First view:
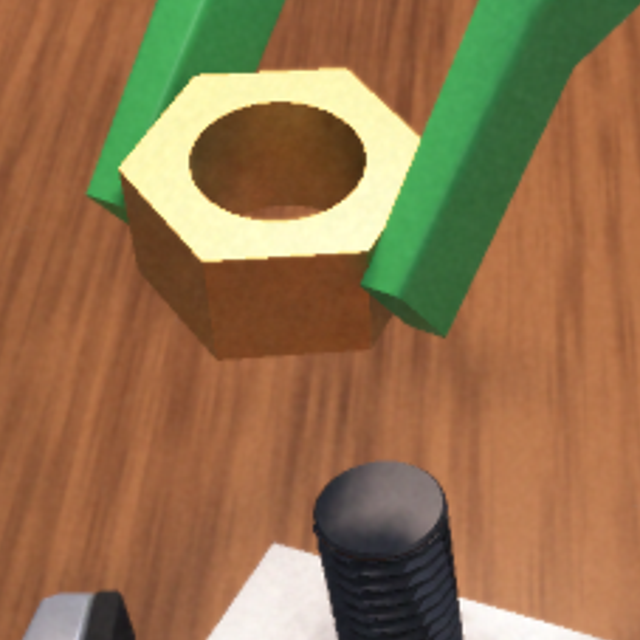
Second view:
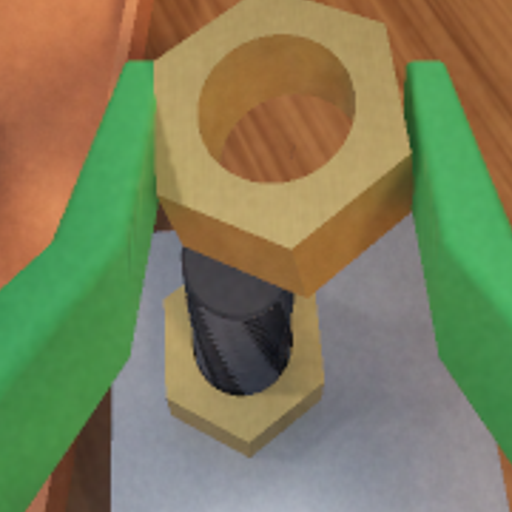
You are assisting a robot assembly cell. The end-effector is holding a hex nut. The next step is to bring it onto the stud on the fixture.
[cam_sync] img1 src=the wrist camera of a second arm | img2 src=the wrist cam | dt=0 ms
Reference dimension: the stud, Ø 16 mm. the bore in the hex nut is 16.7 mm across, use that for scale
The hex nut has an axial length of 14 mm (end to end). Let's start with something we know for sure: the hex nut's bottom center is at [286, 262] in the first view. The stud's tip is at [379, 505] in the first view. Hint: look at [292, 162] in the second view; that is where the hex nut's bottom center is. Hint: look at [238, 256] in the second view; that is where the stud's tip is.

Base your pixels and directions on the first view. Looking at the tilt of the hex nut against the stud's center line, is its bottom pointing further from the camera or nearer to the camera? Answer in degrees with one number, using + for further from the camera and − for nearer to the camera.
8
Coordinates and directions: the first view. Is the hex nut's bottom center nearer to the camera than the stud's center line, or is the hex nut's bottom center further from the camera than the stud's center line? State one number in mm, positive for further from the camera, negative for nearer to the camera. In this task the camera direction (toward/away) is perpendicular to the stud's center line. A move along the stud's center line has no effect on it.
4.2
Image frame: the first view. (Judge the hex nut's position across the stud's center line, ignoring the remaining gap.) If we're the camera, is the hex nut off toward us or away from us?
away from us
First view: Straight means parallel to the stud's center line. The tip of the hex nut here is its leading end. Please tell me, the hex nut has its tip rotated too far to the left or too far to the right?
Too far to the left.
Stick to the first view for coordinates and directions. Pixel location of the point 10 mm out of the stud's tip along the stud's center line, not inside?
[369, 443]
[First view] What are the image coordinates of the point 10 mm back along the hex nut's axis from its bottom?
[280, 188]
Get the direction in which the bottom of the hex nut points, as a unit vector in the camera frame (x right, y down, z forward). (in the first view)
[-0.05, 0.59, 0.81]
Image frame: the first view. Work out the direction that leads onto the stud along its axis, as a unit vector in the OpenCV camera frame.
[0.05, 0.68, 0.73]
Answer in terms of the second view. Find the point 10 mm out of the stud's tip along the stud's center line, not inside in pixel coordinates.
[237, 231]
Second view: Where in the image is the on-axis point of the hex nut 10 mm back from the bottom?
[280, 121]
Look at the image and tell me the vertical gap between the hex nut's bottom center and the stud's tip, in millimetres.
33.0
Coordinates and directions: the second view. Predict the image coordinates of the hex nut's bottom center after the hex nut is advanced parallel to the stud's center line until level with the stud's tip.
[286, 256]
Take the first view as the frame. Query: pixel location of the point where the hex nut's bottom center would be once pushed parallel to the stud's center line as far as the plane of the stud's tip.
[330, 488]
